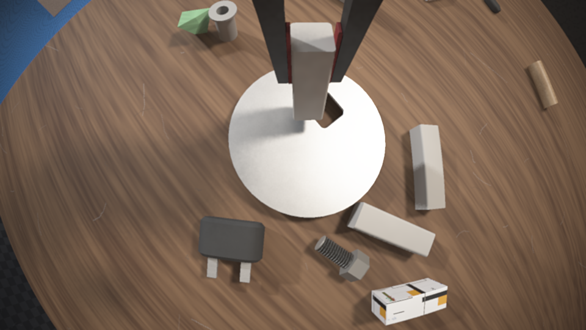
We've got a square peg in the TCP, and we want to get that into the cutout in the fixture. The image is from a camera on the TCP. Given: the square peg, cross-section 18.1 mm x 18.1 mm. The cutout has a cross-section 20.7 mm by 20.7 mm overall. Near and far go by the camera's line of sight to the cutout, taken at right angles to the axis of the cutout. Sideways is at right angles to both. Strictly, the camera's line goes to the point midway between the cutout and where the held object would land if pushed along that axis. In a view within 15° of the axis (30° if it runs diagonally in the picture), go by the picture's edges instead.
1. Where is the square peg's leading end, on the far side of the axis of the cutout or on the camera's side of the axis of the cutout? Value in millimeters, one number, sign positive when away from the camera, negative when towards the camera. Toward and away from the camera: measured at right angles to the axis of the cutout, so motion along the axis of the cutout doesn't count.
-10.1
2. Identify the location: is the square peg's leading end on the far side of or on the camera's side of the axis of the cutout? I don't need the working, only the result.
Camera's side
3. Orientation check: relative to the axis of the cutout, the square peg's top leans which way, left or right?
Left
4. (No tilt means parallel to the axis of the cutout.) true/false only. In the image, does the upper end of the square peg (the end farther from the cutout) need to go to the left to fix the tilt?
false
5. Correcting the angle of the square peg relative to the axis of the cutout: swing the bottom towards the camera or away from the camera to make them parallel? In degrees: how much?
5° away
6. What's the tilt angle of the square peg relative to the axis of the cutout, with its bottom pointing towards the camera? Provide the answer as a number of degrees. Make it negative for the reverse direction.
5
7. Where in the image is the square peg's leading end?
(307, 107)
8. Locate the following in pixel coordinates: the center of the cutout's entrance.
(325, 109)
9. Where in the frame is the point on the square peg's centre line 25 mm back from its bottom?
(308, 84)
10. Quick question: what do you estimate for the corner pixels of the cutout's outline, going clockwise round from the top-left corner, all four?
(304, 106), (326, 90), (345, 112), (323, 129)
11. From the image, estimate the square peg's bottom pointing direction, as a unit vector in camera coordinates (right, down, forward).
[0.02, 0.29, 0.96]
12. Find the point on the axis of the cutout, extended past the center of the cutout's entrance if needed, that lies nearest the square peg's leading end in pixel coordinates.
(329, 101)
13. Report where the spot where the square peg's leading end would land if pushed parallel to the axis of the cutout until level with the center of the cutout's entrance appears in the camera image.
(304, 114)
